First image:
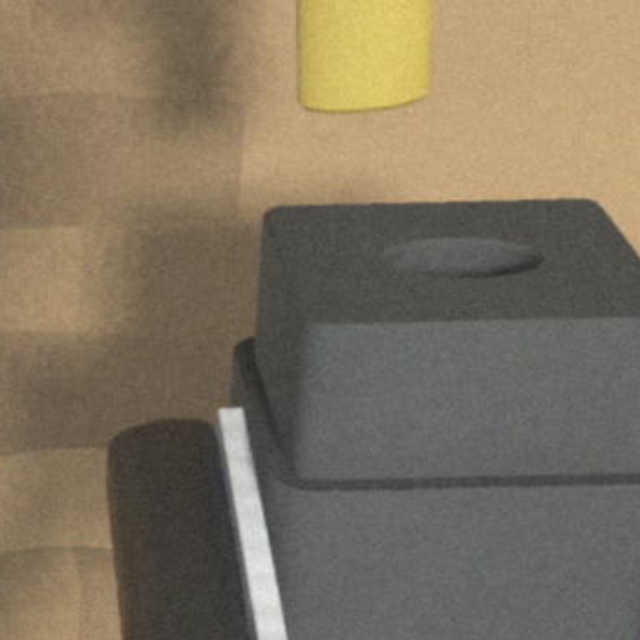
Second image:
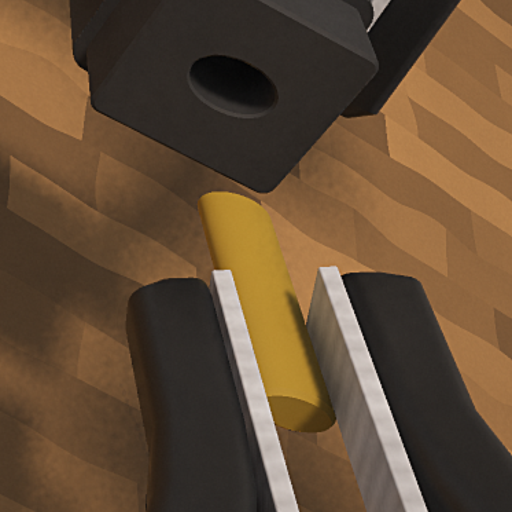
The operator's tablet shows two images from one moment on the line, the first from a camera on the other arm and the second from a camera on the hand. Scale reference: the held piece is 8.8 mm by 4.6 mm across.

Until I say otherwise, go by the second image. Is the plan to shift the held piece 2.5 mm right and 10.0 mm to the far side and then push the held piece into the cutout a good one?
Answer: Not yet. That move goes the wrong way. Swing the held piece's rear end 3° left and 3° to the near side, pivoting on its leading end. Move the held piece 2.5 mm right and 10.0 mm to the near side. Then push it straight in.

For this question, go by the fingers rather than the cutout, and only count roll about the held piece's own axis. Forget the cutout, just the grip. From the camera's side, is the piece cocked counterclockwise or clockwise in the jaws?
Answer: clockwise

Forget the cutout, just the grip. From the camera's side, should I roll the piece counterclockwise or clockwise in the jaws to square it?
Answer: counterclockwise

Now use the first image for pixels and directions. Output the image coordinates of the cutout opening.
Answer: (462,257)

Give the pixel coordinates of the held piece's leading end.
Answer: (363,103)

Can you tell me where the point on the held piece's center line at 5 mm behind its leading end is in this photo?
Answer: (363,30)

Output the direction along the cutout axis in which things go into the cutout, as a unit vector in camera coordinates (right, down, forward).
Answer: [0.03, 0.85, 0.52]

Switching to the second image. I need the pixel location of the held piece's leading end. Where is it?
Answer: (233,210)

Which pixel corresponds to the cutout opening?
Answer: (232,86)

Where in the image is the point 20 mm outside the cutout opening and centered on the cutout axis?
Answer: (258,200)

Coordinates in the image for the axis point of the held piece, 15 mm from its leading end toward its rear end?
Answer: (262,307)

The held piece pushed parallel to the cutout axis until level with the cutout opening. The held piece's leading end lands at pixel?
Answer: (225,169)

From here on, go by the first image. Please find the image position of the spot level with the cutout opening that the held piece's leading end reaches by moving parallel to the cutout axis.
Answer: (353,206)
